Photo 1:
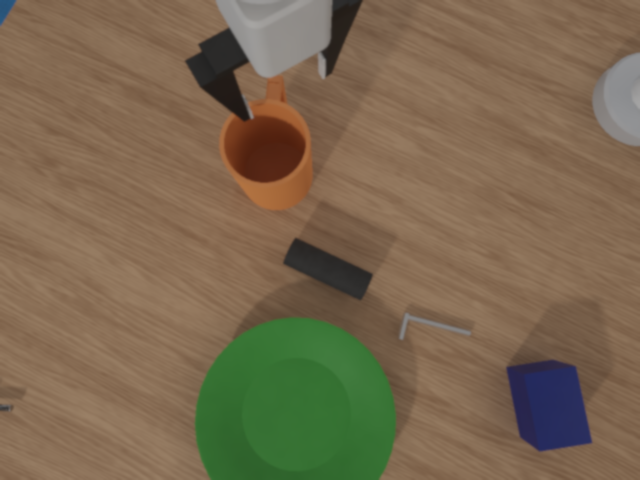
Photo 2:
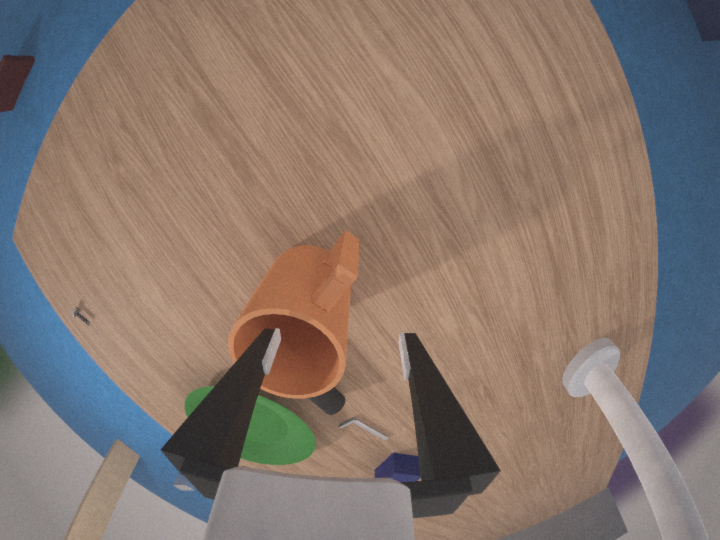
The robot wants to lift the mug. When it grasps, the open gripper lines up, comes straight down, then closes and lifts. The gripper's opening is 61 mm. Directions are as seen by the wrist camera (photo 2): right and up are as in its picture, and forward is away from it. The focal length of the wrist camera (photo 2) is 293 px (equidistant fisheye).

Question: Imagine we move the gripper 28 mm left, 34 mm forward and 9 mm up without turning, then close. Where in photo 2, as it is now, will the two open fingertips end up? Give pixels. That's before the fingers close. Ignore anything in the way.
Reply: (252, 307) and (346, 311)

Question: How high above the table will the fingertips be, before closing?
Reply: 64 mm

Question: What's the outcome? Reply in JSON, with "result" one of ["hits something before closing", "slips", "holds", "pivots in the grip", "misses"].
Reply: {"result": "hits something before closing"}

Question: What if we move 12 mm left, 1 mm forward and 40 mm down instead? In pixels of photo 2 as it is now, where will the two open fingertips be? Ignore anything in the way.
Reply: (265, 400) and (375, 407)

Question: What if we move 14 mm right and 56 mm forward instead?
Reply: (321, 317) and (408, 318)

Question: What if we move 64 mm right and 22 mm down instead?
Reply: (404, 375) and (508, 369)

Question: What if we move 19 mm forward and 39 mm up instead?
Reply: (288, 258) and (395, 260)
